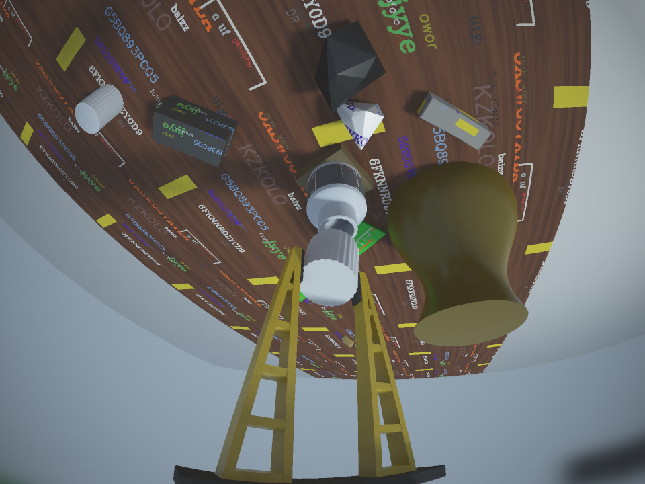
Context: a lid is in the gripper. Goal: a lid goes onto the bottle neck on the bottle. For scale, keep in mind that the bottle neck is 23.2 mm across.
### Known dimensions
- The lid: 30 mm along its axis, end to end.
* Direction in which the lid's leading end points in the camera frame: [0.14, -0.50, 0.86]
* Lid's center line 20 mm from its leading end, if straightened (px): (334, 279)
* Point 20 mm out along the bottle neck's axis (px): (339, 256)

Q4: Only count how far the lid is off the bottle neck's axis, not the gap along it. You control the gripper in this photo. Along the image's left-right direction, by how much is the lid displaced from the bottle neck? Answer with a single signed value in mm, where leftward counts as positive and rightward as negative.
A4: +3 mm

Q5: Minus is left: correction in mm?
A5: 3 mm
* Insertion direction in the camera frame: [0.01, -0.72, 0.69]
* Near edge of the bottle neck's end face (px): (337, 216)
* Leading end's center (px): (333, 251)
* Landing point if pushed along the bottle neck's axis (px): (332, 237)

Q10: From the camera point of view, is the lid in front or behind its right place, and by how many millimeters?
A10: Behind, 5 mm

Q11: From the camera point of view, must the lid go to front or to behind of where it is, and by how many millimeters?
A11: To front, 5 mm

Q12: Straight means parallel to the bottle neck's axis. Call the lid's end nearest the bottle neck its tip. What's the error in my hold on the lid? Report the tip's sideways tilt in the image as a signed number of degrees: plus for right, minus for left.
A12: 6°
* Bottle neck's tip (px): (338, 231)
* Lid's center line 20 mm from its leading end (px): (329, 271)

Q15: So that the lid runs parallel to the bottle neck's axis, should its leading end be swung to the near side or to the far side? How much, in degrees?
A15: 16° to the near side

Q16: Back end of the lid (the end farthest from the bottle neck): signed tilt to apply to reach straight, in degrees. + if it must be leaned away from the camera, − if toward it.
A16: 16°
